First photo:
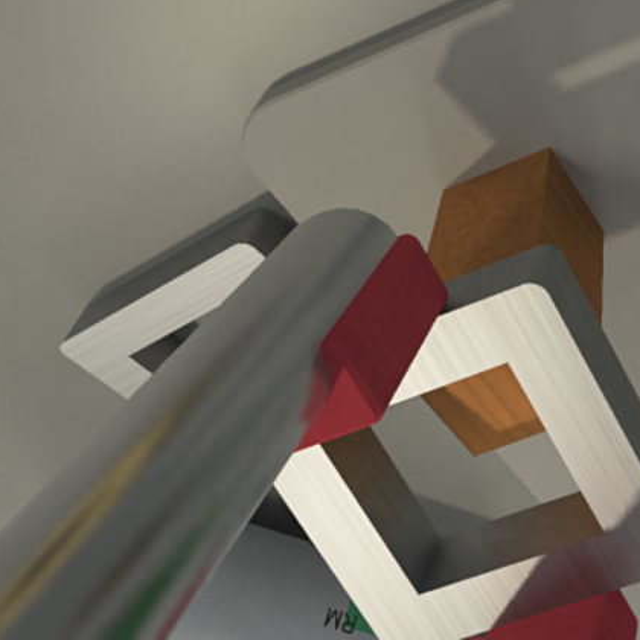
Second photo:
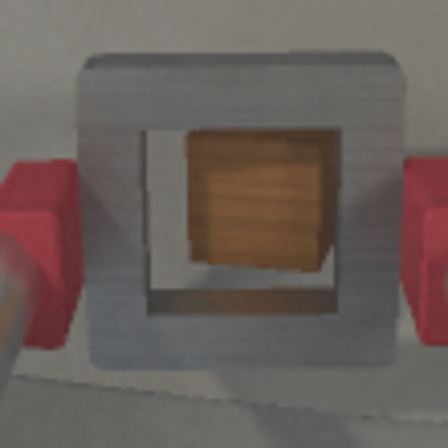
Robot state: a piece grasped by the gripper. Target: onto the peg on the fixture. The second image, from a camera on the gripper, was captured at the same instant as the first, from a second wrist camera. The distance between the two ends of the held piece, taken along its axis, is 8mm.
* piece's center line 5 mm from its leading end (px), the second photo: (241, 215)
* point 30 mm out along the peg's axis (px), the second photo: (181, 298)
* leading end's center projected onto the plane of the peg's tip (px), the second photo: (251, 189)
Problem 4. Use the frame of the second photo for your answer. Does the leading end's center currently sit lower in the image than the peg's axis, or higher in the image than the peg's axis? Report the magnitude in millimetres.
higher, 2 mm
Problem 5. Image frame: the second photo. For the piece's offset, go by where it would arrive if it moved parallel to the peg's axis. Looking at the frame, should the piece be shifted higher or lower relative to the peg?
Lower
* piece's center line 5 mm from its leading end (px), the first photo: (469, 462)
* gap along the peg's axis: 5 mm
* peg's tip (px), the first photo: (501, 391)
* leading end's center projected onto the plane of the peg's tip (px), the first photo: (486, 397)
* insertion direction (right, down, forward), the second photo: [0.25, -0.32, 0.92]
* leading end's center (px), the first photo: (481, 432)
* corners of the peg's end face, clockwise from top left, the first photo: (396, 369), (530, 319), (600, 411), (474, 456)
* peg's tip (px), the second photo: (252, 204)
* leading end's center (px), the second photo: (241, 201)
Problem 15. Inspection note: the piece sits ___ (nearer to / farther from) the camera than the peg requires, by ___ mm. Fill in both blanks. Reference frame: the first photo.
Farther from, 1 mm
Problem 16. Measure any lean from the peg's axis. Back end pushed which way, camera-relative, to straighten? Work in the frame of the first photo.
Away from the camera.
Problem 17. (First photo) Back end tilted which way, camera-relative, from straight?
Toward the camera.
